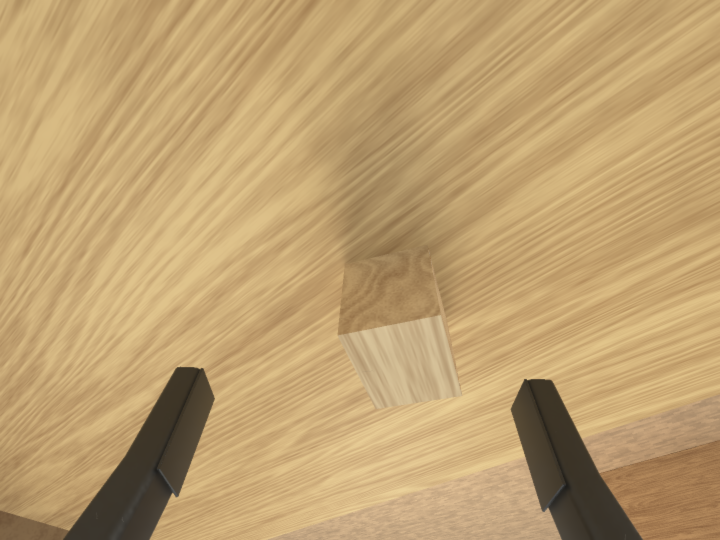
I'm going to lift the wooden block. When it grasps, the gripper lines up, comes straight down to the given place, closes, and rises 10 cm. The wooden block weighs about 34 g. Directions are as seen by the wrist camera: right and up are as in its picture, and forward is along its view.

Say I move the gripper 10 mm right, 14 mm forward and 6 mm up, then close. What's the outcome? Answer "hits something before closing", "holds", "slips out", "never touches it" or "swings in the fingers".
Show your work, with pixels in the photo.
Open fingertips: (251, 356) and (527, 366)
Their height above the table: 32 mm
Way in: clear.
The fingers overlap it by 6 mm from their tips.
Width at the pads: 38 mm
Once gripped, the pads press on it about 10° from head-on.
Weight: about 34 g
Center of mass: (401, 327), 5 mm horizontally from the middle of where it's gripped
The pads can hold that.
Answer: holds
